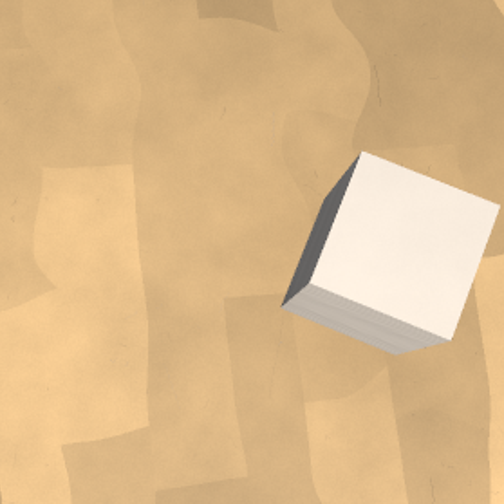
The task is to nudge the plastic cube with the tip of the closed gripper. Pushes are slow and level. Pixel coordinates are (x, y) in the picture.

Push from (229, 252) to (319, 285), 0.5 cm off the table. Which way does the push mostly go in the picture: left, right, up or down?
right

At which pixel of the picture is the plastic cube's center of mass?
(380, 261)

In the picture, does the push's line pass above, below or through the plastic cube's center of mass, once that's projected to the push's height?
Below it

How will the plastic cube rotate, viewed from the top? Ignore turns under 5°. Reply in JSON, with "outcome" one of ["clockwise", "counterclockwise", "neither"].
{"outcome": "counterclockwise"}
